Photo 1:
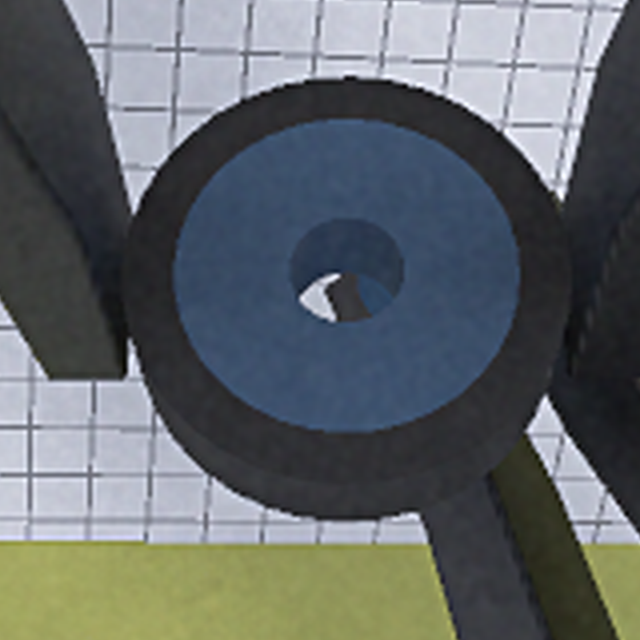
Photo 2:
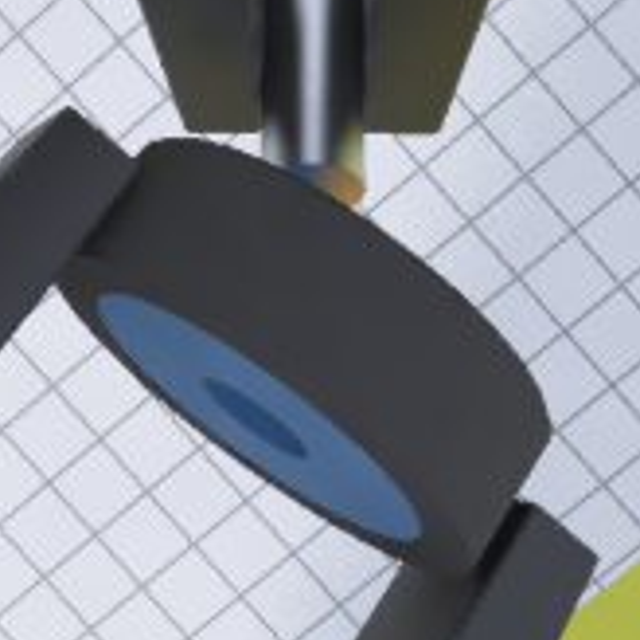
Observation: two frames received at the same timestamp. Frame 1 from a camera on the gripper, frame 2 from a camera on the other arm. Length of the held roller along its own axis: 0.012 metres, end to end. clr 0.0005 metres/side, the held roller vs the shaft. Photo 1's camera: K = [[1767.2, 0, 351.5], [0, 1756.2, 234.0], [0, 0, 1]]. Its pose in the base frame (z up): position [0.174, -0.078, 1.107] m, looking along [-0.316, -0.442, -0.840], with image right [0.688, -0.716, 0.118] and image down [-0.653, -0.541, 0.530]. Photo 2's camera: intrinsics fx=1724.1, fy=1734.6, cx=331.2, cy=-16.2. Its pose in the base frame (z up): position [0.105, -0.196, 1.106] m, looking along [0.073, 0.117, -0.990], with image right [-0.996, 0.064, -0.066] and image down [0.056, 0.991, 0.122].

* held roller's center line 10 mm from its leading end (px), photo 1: [346, 278]
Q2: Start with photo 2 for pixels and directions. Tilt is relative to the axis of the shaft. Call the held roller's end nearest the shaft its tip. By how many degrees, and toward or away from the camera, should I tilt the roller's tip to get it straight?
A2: 6 degrees, away from the camera.
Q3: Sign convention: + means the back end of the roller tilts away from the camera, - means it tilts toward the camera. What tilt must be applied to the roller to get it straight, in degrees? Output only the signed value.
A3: -6
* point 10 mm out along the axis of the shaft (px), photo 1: [353, 277]
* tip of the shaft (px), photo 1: [398, 279]
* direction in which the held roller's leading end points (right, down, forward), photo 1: [0.00, 0.43, 0.90]
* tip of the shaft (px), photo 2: [312, 190]
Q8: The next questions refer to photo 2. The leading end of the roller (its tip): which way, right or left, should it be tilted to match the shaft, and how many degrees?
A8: Left, 34°
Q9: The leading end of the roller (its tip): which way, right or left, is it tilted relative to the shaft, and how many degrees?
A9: Right, 34°
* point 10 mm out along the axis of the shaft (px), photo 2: [312, 298]
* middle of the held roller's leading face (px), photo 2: [342, 293]
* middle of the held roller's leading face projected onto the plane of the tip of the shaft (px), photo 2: [341, 170]
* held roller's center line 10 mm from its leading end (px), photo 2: [270, 396]
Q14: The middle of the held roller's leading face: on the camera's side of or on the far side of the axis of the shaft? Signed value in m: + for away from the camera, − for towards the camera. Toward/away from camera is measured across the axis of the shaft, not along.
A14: -0.0034
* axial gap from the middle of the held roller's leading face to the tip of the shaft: 0.0112 m
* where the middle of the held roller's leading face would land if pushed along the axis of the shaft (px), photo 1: [397, 321]
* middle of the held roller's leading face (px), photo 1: [347, 321]
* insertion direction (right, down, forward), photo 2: [0.00, -0.81, 0.58]
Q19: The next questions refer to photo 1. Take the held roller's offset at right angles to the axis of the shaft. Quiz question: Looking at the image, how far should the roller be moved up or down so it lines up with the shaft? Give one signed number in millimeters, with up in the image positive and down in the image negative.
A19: +4.2 mm
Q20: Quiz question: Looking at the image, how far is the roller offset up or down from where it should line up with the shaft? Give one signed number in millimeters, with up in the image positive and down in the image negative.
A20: -4.2 mm
